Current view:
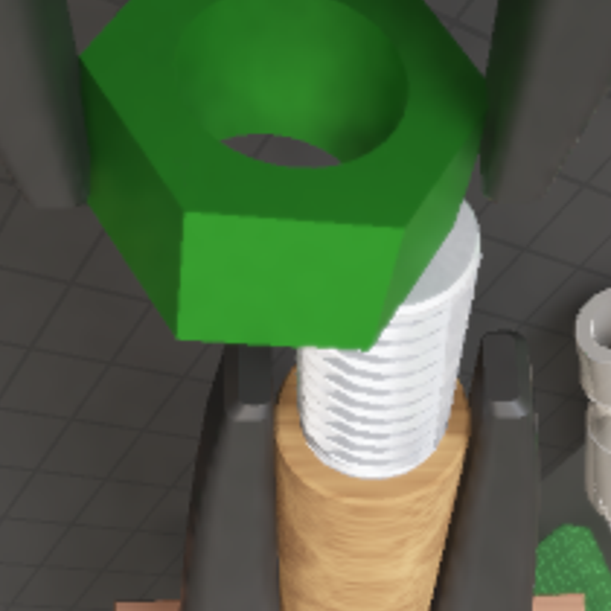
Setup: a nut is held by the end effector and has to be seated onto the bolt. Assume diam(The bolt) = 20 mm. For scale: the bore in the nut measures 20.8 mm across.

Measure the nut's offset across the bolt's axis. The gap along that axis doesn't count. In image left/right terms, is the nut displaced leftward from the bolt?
Yes
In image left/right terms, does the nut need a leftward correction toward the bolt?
No
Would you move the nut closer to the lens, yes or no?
No
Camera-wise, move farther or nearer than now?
Farther
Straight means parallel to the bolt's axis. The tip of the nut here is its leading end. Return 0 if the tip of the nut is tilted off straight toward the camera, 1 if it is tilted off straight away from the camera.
0
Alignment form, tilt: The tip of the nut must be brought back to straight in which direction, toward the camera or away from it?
The tip must be brought back 3° away from the camera.
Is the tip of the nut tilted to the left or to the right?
The tip is tilted to the left.
